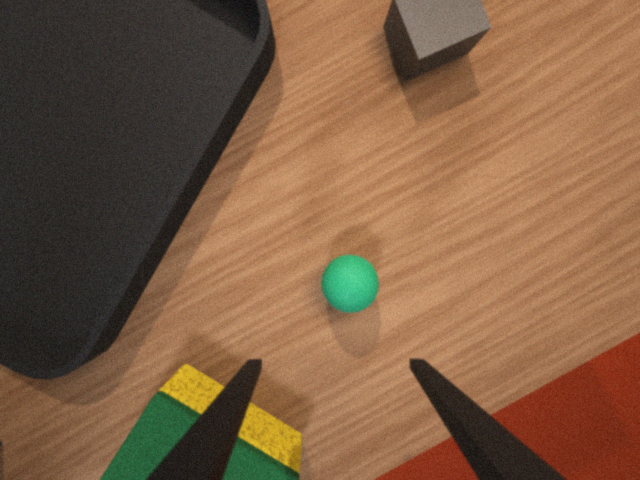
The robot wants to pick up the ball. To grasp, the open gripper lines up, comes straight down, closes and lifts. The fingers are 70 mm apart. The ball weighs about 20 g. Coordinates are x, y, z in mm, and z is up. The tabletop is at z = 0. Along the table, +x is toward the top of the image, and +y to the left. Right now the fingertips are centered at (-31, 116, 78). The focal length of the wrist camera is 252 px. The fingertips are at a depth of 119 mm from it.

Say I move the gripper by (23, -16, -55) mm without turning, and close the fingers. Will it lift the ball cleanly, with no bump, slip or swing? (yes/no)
yes

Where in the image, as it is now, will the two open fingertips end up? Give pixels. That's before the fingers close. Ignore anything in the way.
(302, 287) and (403, 287)

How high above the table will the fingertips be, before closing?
23 mm

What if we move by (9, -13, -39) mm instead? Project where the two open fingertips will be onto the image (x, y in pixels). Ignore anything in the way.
(295, 316) and (406, 316)

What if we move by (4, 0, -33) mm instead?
(273, 327) and (389, 327)

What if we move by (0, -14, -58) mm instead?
(300, 318) and (399, 318)
